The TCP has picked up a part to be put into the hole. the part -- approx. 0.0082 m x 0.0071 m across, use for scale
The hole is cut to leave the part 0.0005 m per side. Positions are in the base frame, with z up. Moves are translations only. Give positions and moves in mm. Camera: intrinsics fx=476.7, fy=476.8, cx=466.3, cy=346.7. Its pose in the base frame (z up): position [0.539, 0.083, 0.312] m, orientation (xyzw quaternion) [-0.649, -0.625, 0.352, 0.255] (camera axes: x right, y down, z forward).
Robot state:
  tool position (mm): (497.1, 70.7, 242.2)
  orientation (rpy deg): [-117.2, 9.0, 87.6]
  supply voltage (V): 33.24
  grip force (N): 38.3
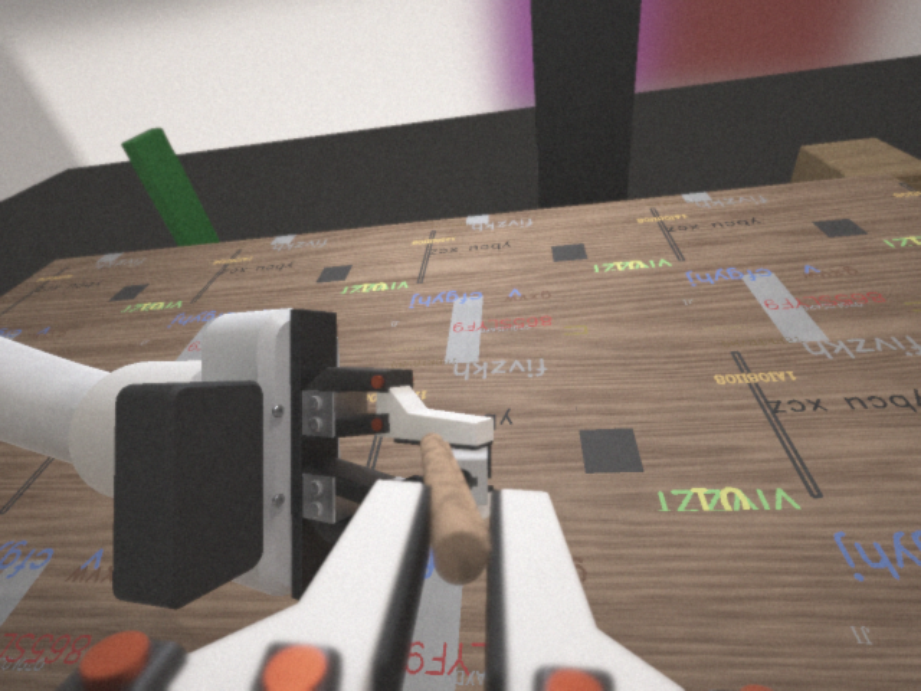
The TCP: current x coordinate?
497.1
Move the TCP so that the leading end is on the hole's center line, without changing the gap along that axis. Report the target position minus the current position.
(7.2, 7.3, -9.4)
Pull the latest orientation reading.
[-117.2, 9.0, 87.6]
